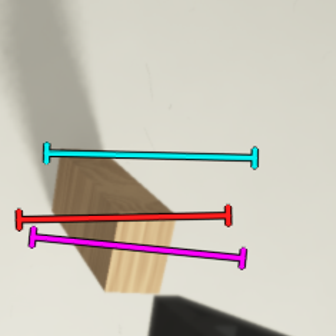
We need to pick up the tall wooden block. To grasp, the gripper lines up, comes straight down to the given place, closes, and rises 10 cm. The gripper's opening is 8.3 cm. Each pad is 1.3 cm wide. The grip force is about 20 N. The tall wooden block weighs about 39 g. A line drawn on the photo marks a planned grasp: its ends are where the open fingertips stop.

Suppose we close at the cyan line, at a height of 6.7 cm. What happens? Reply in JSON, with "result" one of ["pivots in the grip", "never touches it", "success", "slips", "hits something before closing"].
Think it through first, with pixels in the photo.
Open fingertips: [46, 153] and [254, 157]
Way in: clear.
Between the pads: nothing. They close 0.8 cm to the side of it.
Answer: {"result": "never touches it"}
